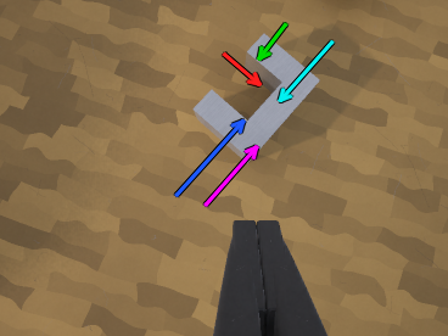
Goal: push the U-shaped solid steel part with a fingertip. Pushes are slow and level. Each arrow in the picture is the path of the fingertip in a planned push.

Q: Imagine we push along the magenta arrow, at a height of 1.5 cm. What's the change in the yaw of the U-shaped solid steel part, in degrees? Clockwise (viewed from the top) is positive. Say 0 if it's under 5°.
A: -14
